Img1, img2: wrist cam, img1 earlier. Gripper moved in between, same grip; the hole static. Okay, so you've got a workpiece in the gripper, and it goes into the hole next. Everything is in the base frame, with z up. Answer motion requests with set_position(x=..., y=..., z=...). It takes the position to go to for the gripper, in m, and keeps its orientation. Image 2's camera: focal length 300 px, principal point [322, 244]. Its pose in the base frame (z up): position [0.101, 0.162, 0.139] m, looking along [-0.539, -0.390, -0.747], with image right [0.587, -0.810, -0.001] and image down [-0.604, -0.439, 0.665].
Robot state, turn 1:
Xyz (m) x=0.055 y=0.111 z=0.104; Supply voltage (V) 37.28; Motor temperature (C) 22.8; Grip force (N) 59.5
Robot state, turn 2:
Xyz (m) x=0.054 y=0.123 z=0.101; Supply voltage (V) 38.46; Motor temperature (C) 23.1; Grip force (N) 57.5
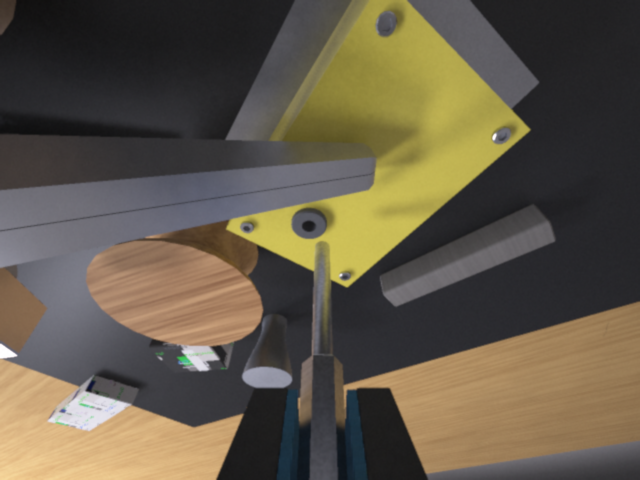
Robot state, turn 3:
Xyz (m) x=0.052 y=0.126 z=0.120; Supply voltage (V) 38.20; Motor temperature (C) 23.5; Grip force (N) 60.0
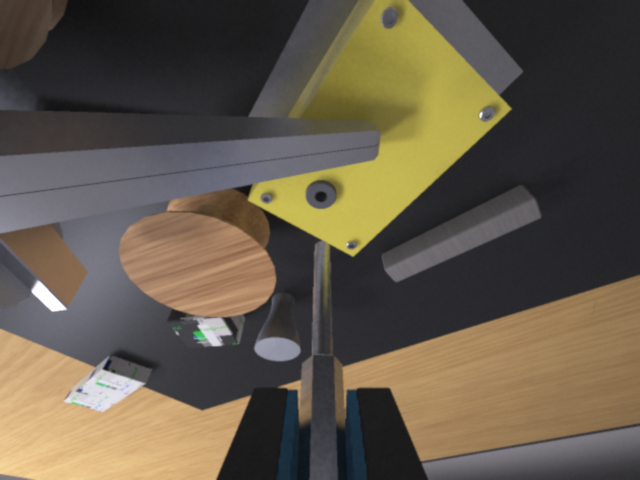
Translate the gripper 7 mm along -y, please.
set_position(x=0.052, y=0.119, z=0.120)
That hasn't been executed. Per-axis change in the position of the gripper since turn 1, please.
x=-0.003 y=0.015 z=0.016
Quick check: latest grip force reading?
60.0 N
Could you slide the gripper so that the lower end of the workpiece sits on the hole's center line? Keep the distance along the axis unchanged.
set_position(x=0.051, y=0.126, z=0.120)
